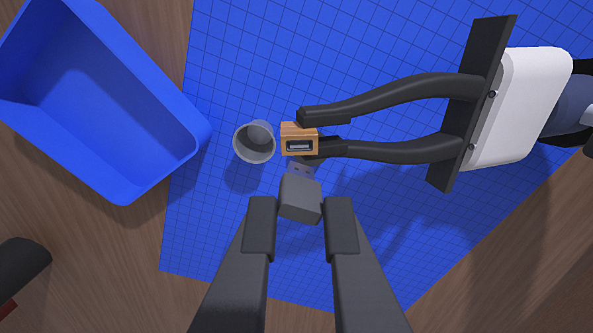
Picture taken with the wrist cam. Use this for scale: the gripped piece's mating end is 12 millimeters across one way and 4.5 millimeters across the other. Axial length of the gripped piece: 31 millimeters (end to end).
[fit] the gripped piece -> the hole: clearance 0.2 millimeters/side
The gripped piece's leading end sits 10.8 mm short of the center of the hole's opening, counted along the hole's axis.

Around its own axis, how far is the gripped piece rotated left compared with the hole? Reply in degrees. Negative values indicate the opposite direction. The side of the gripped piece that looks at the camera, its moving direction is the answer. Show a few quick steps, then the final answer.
Across its tip, its midline runs from (288, 163) to (312, 171)
Matched to the hole, that would run from (287, 167) to (313, 167)
So it's rolled about 21° right
So: -21
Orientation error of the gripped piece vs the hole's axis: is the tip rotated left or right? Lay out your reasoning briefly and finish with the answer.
Tip at (300, 167)
30 mm back along its center line: (300, 213)
If it were straight, that would be at (305, 208)
The difference has a component of 6.0 px left
At about 2.78 px/mm, that's 6.0 / 2.78 = 2.2 mm
Its tail end leans asin(2.2 / 30) = 4° that way, so its tip points right
So: right
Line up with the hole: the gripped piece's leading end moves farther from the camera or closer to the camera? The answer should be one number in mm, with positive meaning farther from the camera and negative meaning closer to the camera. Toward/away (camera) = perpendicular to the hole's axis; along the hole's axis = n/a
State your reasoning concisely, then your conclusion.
Tip at (300, 167), hole at (299, 145)
Gap along the axis ≈ 10.8 mm
Pushed straight in, it lands at (299, 157)
Its miss has a component of 11.6 px farther from the camera
Scale that way ≈ 1.78 px/mm
Offset = 11.6 / 1.78 = 6.5 mm
So: -6.5
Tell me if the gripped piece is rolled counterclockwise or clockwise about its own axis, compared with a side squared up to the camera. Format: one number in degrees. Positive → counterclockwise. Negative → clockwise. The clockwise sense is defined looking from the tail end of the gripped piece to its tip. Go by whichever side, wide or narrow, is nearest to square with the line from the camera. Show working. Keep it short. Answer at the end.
Across its tip, its midline runs from (288, 163) to (312, 171)
Square to the camera, that would run from (287, 167) to (313, 167)
So it's rolled about 20° clockwise
So: -20
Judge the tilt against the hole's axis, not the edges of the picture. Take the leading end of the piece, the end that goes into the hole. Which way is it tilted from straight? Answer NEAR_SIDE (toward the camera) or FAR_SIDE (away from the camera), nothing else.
NEAR_SIDE
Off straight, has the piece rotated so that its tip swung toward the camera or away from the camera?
Toward the camera
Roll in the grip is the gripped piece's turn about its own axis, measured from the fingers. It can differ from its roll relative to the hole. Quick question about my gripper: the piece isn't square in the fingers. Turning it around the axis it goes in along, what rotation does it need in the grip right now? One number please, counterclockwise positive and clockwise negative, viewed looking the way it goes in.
21°
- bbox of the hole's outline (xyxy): [286, 140, 311, 150]
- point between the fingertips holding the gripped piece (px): (300, 202)
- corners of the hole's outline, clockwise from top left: (286, 141), (311, 140), (311, 149), (287, 150)
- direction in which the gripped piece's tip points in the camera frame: [0.02, -0.55, 0.84]
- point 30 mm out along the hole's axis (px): (303, 176)
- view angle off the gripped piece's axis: 33°
